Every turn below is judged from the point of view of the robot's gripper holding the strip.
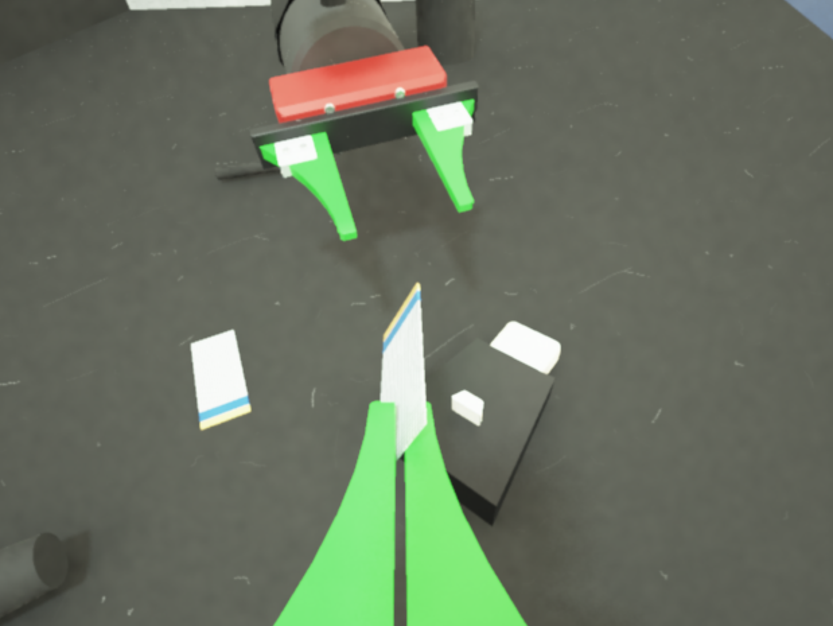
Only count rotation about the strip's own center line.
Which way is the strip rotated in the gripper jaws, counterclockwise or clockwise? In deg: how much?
28° clockwise
